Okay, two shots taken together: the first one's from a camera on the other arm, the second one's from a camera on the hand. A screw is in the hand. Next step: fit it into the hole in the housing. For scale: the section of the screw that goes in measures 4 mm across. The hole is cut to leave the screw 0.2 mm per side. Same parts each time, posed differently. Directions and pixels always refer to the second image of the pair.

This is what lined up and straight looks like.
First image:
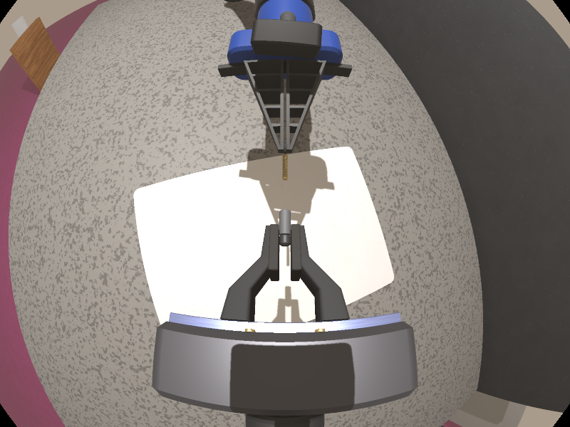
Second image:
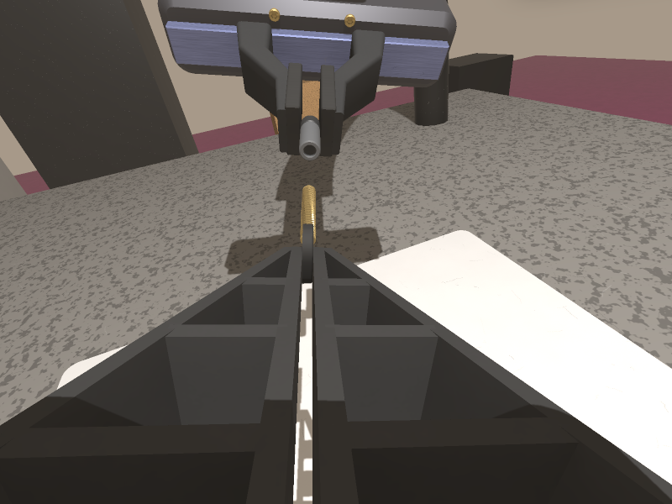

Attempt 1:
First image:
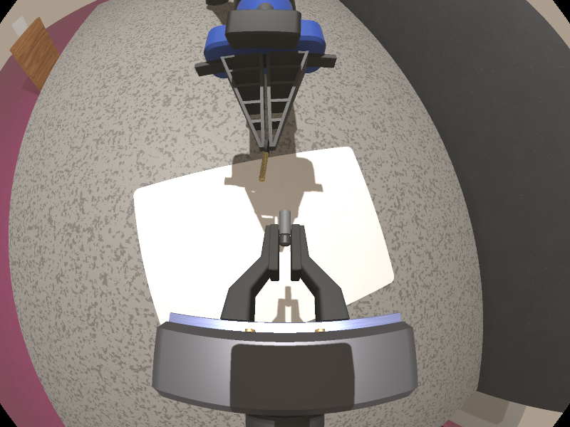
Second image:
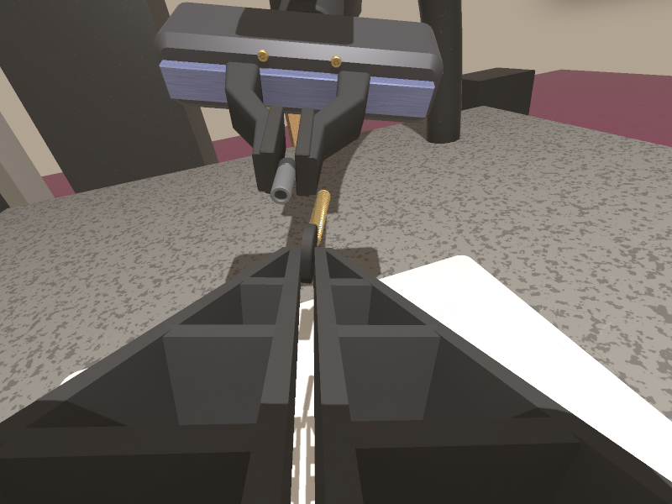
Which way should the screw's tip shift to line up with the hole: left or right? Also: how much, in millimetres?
left, 13.7 mm
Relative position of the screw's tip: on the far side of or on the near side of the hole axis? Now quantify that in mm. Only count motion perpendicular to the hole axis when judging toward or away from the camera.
near side, 14.3 mm
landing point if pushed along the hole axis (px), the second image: (325, 167)
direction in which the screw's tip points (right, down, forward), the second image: [0.10, -0.63, 0.77]

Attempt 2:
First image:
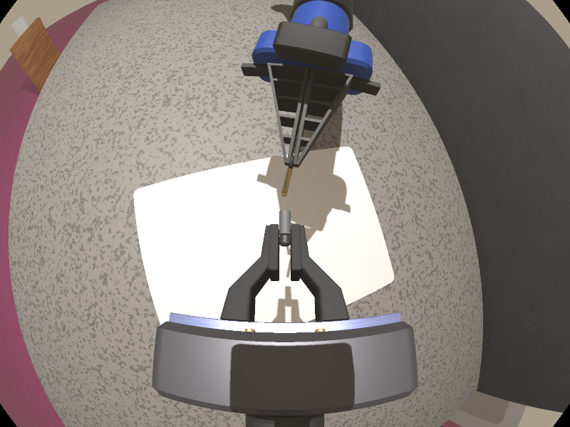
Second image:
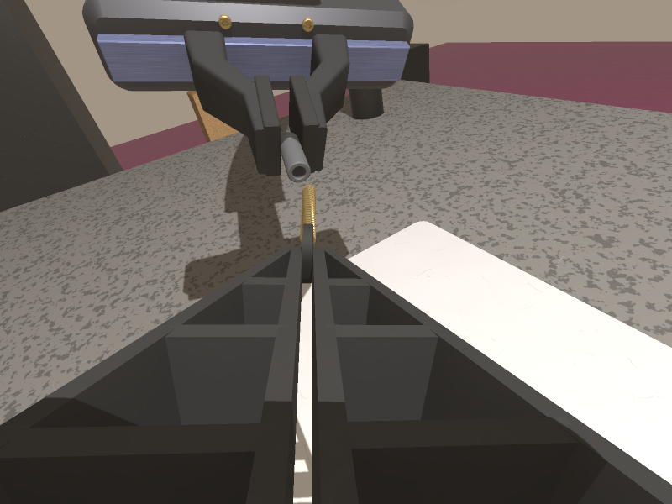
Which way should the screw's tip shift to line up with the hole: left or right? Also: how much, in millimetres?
left, 1.0 mm
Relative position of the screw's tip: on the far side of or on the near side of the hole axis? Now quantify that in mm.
near side, 0.4 mm
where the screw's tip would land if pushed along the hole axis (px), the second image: (301, 170)
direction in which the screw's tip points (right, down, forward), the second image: [-0.05, -0.68, 0.74]
